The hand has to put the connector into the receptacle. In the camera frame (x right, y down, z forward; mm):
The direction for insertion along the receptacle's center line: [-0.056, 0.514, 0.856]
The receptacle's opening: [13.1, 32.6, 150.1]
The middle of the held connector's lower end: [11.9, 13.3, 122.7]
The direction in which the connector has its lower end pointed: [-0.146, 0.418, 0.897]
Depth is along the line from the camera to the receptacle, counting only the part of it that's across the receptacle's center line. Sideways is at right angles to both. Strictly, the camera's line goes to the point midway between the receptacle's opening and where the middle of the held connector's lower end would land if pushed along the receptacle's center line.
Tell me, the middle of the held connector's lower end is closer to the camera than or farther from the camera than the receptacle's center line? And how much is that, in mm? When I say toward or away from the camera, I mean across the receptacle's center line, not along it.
farther, 1.2 mm
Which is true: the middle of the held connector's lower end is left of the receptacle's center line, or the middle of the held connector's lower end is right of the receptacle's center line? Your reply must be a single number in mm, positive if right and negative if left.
-3.8
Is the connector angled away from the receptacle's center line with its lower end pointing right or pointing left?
left
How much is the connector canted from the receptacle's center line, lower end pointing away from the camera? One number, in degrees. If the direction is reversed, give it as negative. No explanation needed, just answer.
3.6
